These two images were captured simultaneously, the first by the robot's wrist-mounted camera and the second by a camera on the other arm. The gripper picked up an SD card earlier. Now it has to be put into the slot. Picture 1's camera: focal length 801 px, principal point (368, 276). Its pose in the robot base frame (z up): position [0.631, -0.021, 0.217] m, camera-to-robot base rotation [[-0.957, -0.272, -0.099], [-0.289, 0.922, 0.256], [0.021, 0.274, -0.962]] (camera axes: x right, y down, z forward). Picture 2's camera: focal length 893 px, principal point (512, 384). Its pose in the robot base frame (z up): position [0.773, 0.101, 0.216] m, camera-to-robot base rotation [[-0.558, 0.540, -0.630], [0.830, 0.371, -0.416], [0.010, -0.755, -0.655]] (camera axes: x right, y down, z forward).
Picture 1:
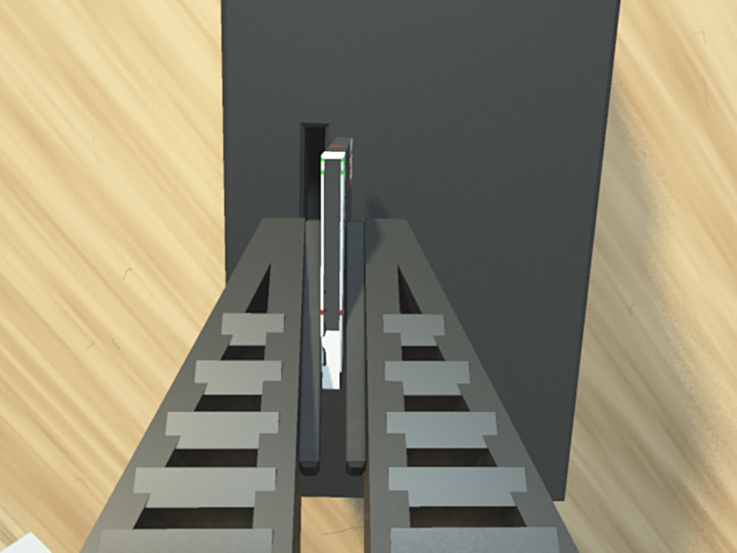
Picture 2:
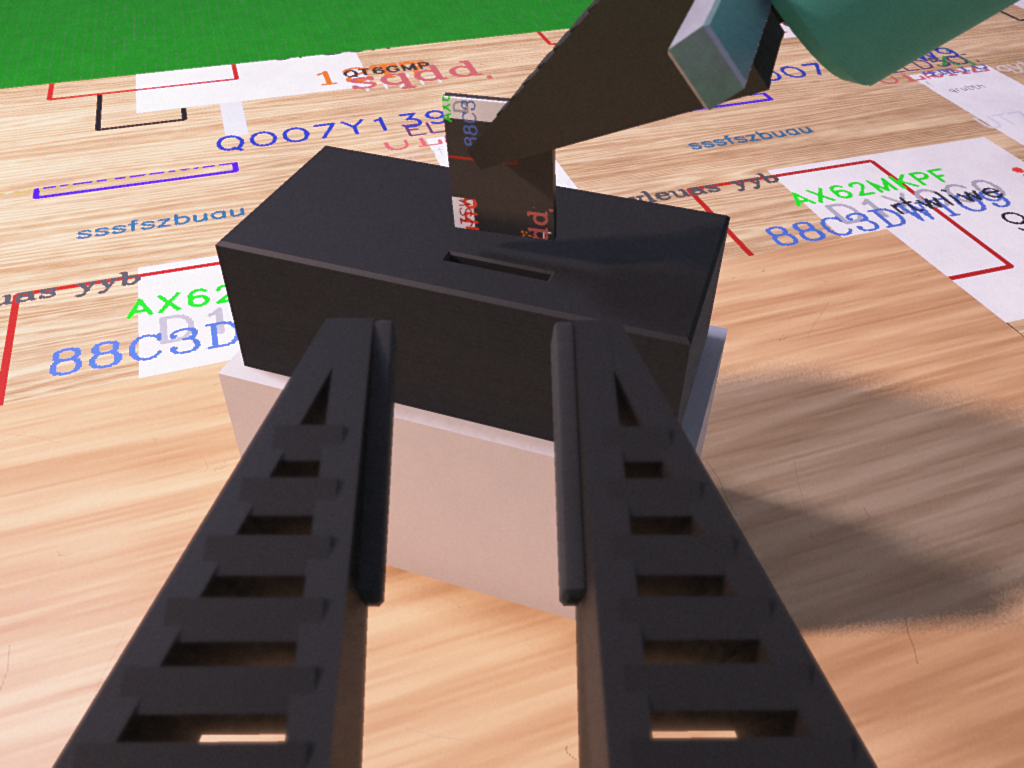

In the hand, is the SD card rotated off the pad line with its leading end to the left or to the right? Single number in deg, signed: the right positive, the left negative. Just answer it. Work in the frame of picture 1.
2
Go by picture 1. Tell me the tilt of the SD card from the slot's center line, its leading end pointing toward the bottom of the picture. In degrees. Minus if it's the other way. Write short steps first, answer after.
Leading end at (343, 224)
30 mm back along its center line: (332, 272)
If it were straight, that would be at (341, 286)
The difference has a component of 14.0 px toward the top of the picture
At about 9.36 px/mm, that's 14.0 / 9.36 = 1.5 mm
Its back end leans asin(1.5 / 30) = 3° that way, so its leading end points toward the bottom of the picture
Answer: 3
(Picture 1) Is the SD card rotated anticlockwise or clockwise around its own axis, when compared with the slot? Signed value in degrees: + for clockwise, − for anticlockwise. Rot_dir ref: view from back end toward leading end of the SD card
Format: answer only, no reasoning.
-1
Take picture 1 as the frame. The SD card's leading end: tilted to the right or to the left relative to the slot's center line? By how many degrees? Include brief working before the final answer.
Leading end at (343, 224)
30 mm back along its center line: (332, 272)
If it were straight, that would be at (341, 286)
The difference has a component of 8.3 px to the left
At about 9.75 px/mm, that's 8.3 / 9.75 = 0.9 mm
Its back end leans asin(0.9 / 30) = 2° that way, so its leading end points to the right
Answer: 2° right
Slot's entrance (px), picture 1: (313, 213)
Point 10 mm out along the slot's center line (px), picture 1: (310, 228)
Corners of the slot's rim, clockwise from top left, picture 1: (304, 127), (325, 127), (322, 295), (302, 294)
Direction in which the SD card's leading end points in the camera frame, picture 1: [0.01, -0.23, 0.97]
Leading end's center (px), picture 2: (505, 232)
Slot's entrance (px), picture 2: (498, 265)
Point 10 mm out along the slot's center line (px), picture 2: (498, 228)
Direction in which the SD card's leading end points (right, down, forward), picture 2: [0.05, 0.75, 0.66]
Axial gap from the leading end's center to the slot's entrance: 6.5 mm
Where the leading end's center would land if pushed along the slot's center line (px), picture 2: (505, 256)
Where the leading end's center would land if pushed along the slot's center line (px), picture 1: (344, 215)
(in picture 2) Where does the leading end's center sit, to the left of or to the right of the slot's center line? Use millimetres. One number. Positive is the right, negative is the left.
1.6
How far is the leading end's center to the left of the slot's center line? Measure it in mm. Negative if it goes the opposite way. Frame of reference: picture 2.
-1.6
